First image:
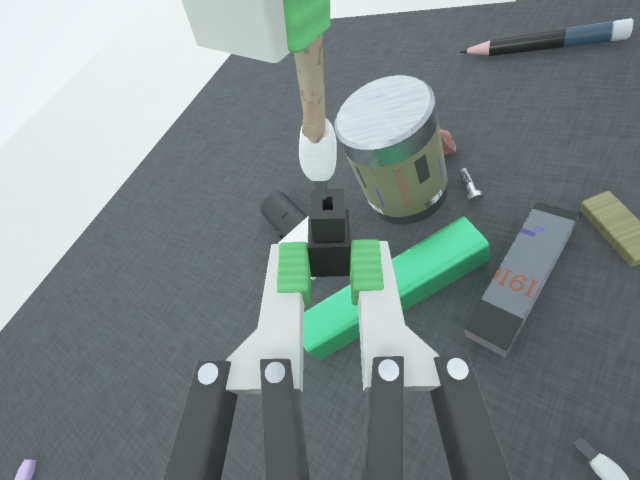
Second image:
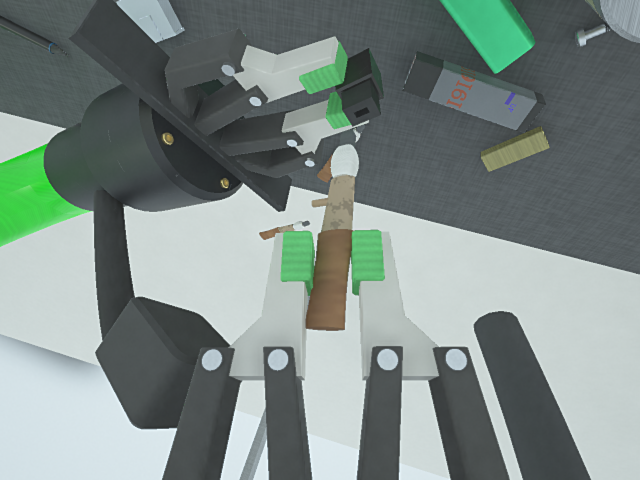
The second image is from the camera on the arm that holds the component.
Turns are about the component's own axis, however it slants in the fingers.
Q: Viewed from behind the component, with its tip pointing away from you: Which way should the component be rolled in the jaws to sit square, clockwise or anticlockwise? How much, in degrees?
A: clockwise, 24.5°
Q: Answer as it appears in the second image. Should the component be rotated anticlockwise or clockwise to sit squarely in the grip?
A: clockwise
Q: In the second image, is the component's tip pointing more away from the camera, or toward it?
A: away
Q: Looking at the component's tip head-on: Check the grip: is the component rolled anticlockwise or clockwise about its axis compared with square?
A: clockwise
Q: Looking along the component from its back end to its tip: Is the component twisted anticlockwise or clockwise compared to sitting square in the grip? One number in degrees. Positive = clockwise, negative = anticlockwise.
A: -24.5
